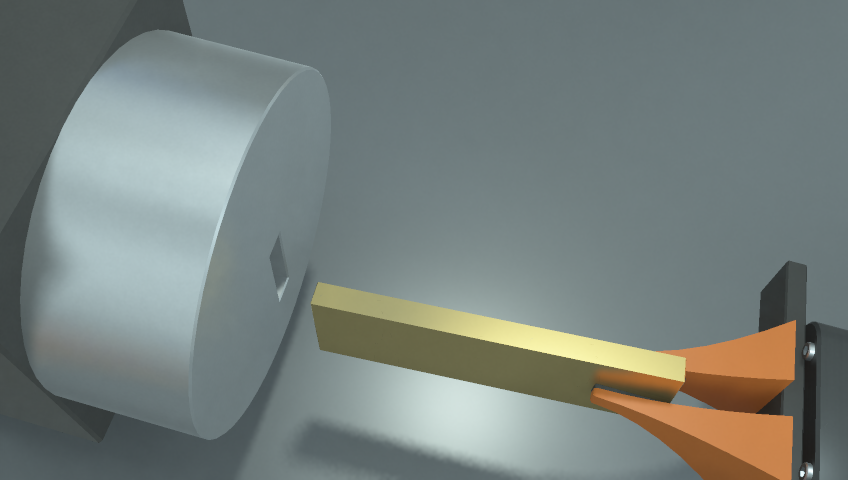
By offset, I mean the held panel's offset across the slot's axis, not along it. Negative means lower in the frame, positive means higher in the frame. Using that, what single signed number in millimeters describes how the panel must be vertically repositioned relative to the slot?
+11 mm
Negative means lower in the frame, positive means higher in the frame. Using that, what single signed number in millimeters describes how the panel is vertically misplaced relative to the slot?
-11 mm
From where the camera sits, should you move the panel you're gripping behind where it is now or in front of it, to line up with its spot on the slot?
Behind
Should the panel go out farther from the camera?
Yes
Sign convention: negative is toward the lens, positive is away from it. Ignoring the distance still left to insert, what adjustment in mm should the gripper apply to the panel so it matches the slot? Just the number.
4
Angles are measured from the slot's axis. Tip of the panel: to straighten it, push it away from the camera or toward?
Toward
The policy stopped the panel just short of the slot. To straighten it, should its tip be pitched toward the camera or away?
Its tip should be pitched toward the camera.
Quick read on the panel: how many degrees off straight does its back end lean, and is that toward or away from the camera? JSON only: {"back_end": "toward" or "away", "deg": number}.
{"back_end": "toward", "deg": 2}
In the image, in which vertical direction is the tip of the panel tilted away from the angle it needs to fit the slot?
Down
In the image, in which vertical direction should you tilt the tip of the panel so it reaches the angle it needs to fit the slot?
Up
